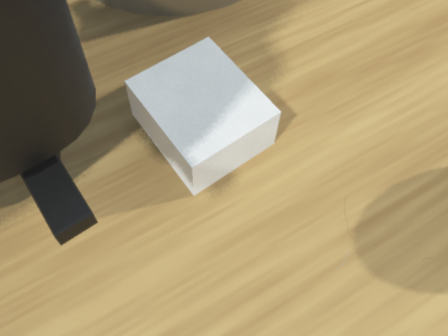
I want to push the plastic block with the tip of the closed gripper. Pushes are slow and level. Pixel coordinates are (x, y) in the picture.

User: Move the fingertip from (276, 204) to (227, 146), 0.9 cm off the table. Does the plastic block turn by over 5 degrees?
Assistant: No
